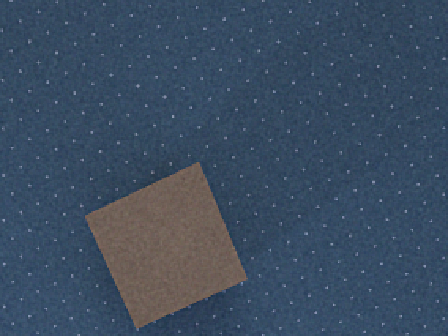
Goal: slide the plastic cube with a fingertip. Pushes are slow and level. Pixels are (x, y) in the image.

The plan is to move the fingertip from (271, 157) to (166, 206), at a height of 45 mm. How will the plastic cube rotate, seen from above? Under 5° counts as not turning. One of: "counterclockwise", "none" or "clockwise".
counterclockwise
